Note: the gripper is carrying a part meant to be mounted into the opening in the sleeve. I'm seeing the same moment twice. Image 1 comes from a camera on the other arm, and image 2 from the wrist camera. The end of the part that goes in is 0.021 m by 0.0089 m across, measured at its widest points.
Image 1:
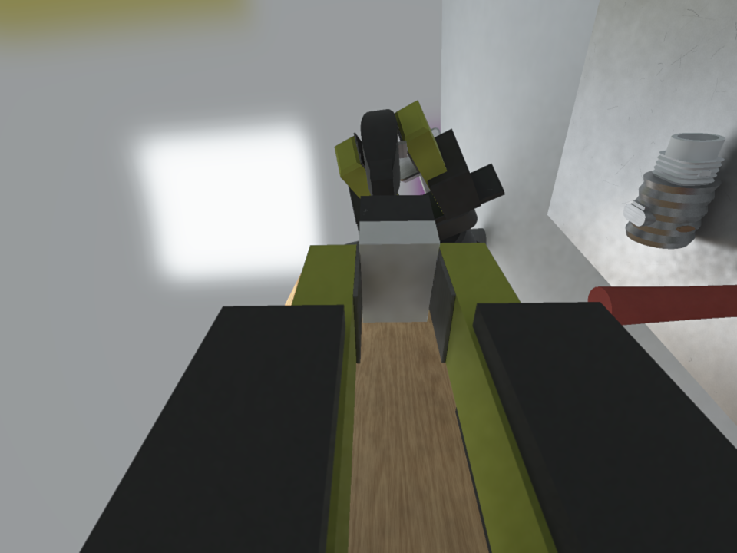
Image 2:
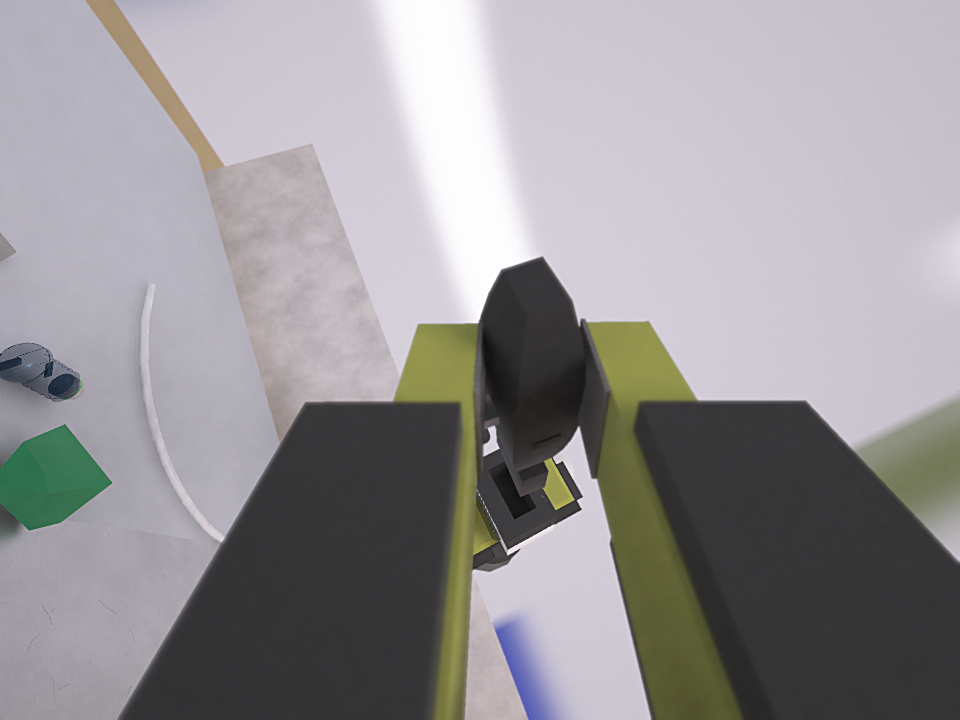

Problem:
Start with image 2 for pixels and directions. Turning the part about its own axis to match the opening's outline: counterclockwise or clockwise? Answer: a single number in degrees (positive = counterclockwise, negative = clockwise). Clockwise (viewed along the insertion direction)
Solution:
+6
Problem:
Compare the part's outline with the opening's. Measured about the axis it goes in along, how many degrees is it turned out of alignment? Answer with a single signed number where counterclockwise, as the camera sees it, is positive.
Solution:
-6 degrees
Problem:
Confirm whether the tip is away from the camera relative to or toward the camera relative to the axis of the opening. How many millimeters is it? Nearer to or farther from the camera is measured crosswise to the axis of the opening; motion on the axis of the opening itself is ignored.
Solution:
Away, 0.3 mm
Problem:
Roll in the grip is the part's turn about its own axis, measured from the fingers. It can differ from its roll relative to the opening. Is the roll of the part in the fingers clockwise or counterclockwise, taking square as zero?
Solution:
Counterclockwise
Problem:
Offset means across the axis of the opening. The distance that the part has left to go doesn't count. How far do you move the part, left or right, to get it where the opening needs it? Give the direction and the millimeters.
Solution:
2.4 mm left
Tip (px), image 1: (384, 202)
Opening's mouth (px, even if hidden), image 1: (392, 237)
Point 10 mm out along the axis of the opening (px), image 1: (391, 220)
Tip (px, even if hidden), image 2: (519, 464)
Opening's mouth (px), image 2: (511, 488)
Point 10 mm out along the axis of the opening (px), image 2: (512, 479)
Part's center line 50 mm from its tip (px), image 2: (526, 390)
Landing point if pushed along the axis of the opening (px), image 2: (517, 488)
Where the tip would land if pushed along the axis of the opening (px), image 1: (386, 240)
